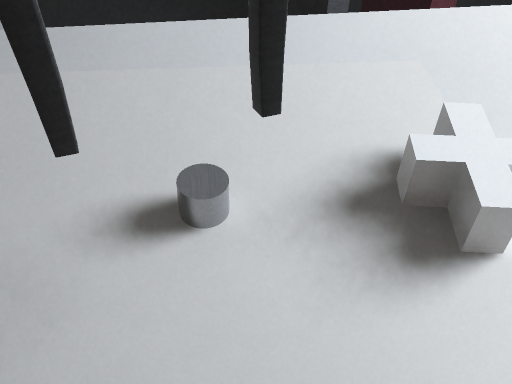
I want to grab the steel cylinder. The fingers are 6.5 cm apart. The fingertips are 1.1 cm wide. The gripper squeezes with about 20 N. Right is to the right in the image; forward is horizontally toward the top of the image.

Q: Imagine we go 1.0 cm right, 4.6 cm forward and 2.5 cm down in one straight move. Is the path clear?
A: Yes.
